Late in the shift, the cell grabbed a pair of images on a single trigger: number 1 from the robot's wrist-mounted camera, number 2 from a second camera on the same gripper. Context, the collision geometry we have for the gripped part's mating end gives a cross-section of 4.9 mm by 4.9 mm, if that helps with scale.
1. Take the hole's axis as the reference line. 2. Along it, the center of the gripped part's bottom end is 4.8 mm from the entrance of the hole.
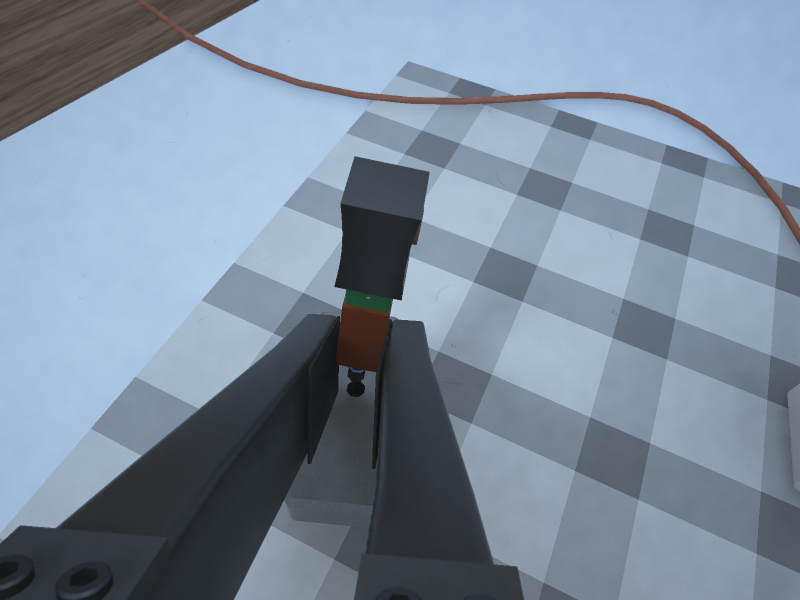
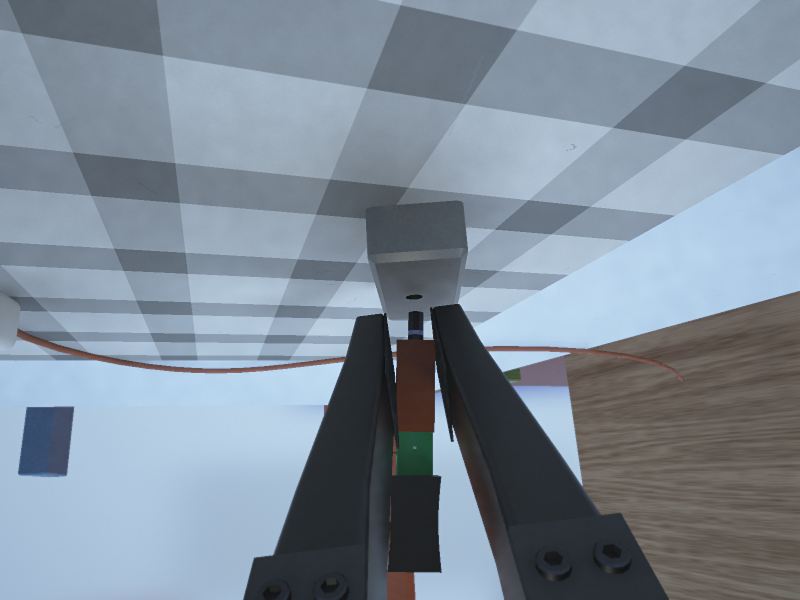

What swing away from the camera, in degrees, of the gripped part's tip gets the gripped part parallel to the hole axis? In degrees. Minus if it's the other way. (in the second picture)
0
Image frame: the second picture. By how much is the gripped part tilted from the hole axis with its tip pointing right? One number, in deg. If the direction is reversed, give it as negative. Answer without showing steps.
4
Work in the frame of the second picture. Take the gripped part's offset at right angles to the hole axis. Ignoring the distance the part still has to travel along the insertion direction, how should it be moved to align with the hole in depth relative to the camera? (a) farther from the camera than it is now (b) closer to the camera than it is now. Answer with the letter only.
b
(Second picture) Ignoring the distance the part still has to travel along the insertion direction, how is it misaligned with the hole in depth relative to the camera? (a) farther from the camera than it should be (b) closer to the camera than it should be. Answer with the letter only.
a
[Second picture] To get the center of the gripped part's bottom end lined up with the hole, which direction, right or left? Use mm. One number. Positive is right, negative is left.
-0.2
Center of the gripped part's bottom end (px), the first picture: (356, 374)
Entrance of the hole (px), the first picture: (355, 388)
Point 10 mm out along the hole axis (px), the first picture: (355, 372)
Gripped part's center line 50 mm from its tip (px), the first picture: (373, 270)
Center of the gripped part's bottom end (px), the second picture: (415, 313)
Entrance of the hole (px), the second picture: (414, 297)
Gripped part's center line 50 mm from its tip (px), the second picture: (414, 474)
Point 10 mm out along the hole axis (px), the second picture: (416, 327)
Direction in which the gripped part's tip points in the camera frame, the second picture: [0.02, -0.96, 0.28]
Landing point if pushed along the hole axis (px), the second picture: (415, 298)
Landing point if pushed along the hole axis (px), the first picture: (356, 382)
